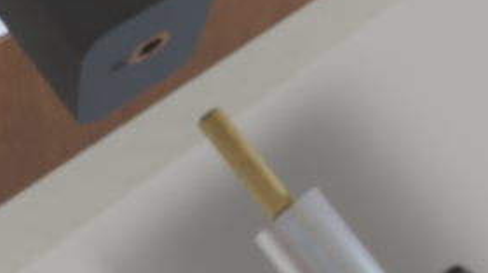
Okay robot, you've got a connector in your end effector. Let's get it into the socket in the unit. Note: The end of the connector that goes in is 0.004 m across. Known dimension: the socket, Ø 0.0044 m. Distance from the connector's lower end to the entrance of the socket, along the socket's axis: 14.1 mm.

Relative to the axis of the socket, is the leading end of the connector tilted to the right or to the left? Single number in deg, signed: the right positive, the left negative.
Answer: 0
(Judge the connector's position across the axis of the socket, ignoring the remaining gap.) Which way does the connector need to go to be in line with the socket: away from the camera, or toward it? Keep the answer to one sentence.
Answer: It needs to go away from the camera.
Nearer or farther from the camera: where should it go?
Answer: farther
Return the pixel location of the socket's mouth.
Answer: (149, 47)
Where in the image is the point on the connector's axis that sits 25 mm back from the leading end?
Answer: (316, 253)
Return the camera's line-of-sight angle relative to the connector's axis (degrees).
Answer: 79°
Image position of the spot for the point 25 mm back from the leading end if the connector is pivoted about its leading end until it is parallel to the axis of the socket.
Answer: (316, 253)
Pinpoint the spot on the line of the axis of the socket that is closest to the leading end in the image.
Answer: (206, 119)
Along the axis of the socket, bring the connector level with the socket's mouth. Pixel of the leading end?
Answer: (150, 41)
